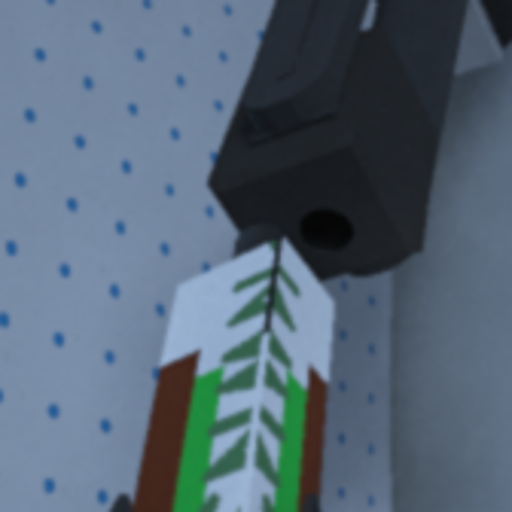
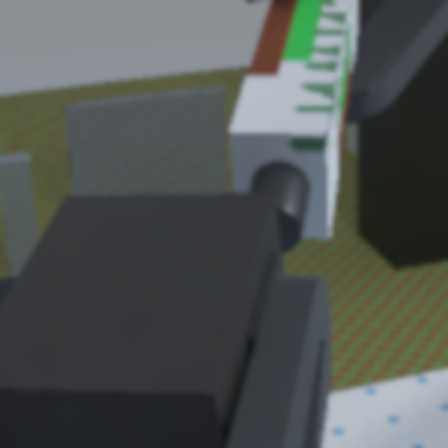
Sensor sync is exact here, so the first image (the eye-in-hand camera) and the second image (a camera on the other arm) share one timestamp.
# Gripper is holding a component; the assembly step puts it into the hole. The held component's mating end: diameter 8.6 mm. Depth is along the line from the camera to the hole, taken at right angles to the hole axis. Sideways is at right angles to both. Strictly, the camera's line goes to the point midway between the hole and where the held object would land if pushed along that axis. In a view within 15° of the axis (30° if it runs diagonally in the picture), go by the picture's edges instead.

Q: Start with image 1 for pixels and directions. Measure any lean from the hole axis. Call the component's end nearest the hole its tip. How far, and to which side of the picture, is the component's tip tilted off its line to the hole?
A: 4° to the left
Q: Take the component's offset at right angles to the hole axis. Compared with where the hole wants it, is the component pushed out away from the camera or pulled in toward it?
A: Pulled in
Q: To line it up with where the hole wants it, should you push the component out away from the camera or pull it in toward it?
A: Push out
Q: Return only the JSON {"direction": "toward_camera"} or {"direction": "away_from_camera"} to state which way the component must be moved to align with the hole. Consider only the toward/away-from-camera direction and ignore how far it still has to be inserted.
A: {"direction": "away_from_camera"}
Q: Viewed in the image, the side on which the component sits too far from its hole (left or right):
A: Left
